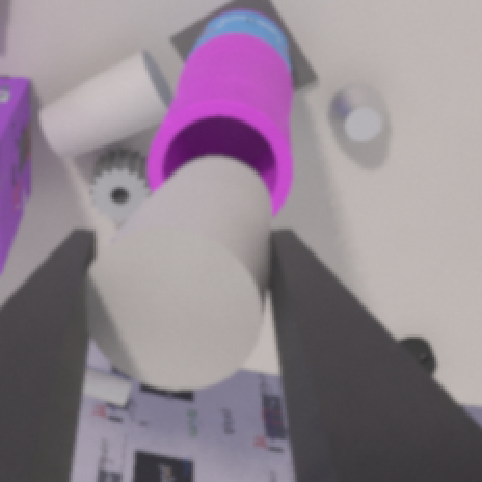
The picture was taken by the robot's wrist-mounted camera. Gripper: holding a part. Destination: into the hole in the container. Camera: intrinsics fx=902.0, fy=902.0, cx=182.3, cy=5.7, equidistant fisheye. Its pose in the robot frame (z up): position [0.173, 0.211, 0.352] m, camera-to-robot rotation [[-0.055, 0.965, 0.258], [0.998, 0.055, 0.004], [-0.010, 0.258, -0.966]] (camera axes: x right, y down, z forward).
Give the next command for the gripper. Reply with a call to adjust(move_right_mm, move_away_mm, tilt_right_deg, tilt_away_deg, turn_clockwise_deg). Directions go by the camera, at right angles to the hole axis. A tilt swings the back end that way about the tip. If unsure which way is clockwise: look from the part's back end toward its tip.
adjust(-0.8, 0.7, 5, -1, 0)
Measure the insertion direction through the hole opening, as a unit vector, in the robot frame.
[0.13, 0.10, -0.99]
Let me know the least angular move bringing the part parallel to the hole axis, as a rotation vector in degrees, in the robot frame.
[-5, 0, -1]
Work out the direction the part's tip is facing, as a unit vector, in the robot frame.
[0.13, 0.18, -0.98]
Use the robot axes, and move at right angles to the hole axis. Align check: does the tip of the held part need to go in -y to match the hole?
Yes
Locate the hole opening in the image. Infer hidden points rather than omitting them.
[219, 171]
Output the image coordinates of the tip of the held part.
[217, 209]
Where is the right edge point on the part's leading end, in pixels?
[270, 220]
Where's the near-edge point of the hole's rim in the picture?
[230, 116]
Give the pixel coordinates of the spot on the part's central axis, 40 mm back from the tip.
[174, 303]
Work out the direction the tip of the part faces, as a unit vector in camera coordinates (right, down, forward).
[0.18, -0.12, 0.98]
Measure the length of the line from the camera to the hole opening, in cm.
18.7 cm
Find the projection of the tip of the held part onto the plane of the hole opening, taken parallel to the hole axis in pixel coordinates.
[224, 169]
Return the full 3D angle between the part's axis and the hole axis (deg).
5°
